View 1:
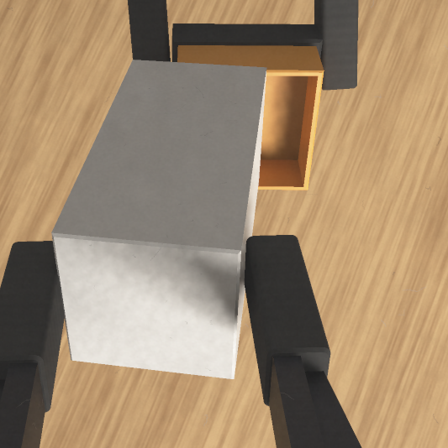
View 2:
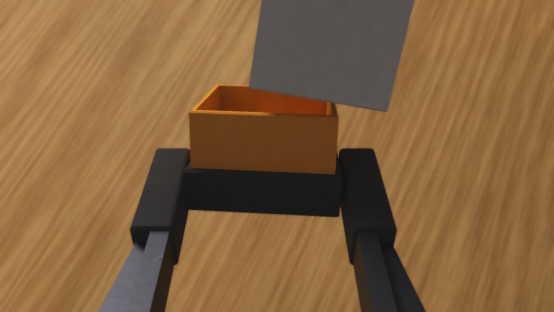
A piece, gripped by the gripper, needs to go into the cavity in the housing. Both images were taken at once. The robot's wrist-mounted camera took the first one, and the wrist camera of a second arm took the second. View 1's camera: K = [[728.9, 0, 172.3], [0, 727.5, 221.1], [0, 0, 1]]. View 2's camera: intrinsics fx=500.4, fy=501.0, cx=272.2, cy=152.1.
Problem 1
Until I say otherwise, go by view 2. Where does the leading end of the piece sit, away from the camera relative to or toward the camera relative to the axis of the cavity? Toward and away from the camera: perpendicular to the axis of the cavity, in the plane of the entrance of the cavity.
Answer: Toward
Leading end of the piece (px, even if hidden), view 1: (198, 121)
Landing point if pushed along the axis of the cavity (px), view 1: (198, 112)
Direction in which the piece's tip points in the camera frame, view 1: [0.16, -0.61, 0.78]
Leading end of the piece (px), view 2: (315, 87)
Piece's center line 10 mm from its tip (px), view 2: (323, 46)
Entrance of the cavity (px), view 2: (269, 98)
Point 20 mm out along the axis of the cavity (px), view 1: (251, 180)
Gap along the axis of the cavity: 4.2 mm
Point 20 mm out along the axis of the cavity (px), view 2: (270, 17)
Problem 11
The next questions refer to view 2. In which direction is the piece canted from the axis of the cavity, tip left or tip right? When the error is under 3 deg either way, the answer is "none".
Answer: Left
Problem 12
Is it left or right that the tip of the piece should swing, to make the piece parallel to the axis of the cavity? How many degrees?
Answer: Right, 8 deg
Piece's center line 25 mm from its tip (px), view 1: (182, 181)
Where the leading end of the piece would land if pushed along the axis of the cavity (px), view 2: (315, 105)
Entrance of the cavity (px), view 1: (246, 133)
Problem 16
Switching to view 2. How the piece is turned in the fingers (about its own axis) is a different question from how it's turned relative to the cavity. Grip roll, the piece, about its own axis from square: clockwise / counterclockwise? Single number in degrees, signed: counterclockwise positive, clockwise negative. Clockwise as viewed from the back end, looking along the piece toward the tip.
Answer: 0
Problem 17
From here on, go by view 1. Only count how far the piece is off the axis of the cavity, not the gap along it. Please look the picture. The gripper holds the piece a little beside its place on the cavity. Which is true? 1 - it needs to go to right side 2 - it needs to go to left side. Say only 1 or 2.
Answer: 1
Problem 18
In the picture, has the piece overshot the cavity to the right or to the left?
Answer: It has overshot to the left.
